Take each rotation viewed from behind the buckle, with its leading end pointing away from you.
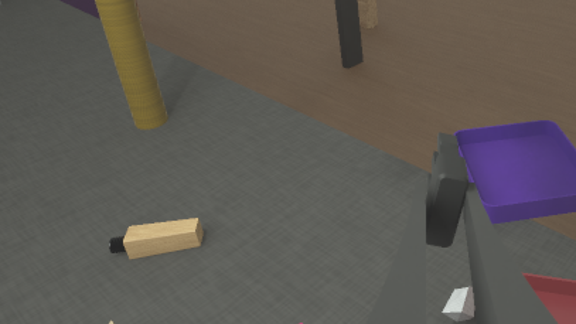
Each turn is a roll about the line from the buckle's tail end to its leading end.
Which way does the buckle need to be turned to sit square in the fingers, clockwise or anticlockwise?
Anticlockwise
